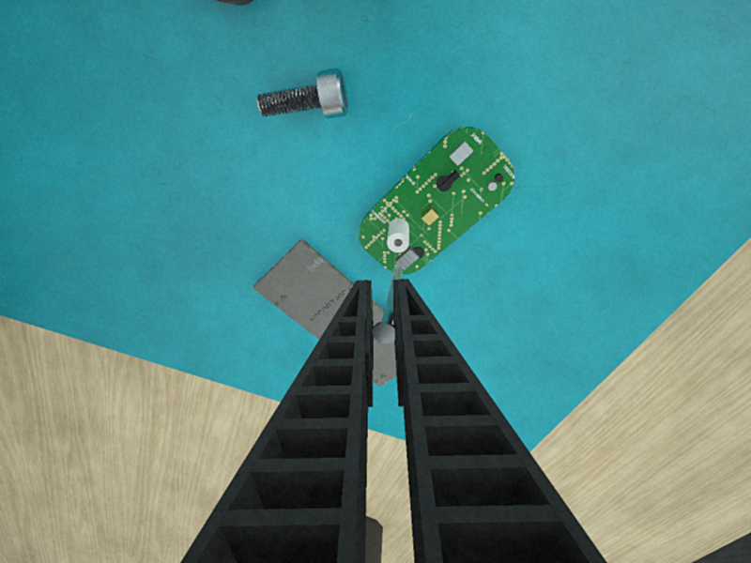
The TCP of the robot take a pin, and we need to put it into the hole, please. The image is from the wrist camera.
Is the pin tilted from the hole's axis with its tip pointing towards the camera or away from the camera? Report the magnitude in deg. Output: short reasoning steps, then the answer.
Tip at (399, 263)
30 mm back along its center line: (389, 311)
If it were straight, that would be at (397, 312)
The difference has a component of 0.1 px towards the camera
At about 2.71 px/mm, that's 0.1 / 2.71 = 0.0 mm
Its back end leans asin(0.0 / 30) = 0° that way
Final answer: 0 deg
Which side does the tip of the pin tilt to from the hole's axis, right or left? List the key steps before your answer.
Tip at (399, 263)
30 mm back along its center line: (389, 311)
If it were straight, that would be at (397, 312)
The difference has a component of 8.5 px left
At about 3.34 px/mm, that's 8.5 / 3.34 = 2.5 mm
Its back end leans asin(2.5 / 30) = 5° that way, so its tip points right
Final answer: Right
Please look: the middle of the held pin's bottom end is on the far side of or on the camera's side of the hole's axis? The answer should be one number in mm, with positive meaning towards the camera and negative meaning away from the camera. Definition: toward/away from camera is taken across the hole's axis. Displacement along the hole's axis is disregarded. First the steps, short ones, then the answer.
Tip at (399, 263), hole at (398, 242)
Gap along the axis ≈ 11.5 mm
Pushed straight in, it lands at (399, 249)
Its miss has a component of 7.0 px away from the camera
Scale that way ≈ 2.31 px/mm
Offset = 7.0 / 2.31 = 3.0 mm
Final answer: -3.0
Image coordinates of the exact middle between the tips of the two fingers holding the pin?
(382, 305)
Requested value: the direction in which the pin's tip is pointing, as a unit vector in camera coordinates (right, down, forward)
[0.16, -0.51, 0.84]
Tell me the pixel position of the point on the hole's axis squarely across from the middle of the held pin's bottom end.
(397, 256)
